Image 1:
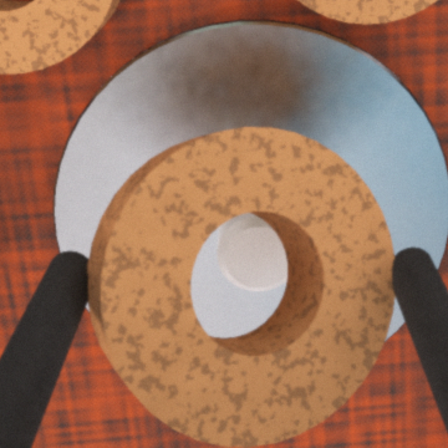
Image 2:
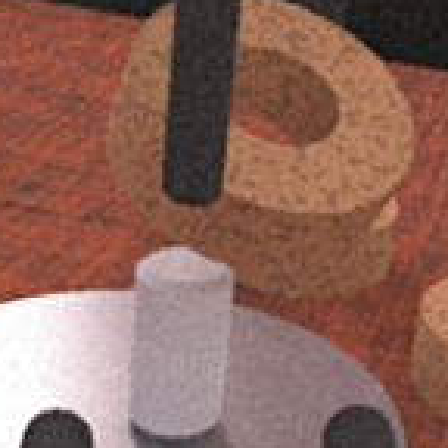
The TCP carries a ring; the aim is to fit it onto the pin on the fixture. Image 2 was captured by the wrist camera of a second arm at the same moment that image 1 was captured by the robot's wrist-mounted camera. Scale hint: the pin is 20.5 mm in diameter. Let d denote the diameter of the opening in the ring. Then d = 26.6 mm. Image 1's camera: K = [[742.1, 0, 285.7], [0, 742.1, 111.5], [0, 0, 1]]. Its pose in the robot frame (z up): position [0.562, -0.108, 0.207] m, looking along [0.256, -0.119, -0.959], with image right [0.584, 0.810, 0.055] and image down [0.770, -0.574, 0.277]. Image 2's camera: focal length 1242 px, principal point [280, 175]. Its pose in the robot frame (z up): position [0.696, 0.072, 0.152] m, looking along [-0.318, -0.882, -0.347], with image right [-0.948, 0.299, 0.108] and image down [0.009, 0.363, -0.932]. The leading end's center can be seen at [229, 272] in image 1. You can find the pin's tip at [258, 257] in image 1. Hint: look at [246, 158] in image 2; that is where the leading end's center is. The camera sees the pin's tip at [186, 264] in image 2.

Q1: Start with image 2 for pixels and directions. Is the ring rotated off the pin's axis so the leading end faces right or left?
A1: Left
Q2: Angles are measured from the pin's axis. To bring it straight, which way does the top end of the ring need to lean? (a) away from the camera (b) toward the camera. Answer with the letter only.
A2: a
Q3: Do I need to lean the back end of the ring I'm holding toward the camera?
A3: No.
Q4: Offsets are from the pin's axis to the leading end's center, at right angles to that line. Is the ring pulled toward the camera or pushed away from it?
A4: pushed
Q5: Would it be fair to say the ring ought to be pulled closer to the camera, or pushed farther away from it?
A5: pulled
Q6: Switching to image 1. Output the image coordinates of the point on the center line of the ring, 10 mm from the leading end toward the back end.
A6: [244, 277]
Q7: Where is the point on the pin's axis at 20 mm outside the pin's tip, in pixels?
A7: [260, 300]
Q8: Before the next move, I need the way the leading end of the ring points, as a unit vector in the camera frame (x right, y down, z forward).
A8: [-0.38, 0.10, 0.92]
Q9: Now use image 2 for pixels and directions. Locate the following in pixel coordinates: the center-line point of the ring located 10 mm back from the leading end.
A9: [261, 125]
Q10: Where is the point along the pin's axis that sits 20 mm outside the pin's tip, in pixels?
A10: [194, 174]
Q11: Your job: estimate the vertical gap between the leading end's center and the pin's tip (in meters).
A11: 0.0232
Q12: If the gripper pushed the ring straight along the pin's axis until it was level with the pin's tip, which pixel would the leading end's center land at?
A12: [235, 262]
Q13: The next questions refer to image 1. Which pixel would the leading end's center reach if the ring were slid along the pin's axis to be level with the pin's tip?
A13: [231, 226]
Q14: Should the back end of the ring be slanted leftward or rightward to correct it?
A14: It should be slanted leftward.
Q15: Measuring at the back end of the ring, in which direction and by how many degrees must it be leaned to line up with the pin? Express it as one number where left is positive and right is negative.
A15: +19°
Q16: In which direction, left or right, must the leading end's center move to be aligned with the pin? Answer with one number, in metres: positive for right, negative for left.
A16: 0.0067
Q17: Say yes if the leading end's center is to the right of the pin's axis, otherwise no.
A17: No
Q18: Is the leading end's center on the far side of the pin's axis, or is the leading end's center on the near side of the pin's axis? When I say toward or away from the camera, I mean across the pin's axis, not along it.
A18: Near side
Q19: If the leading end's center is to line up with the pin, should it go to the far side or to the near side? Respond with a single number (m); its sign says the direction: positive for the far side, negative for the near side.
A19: 0.0085
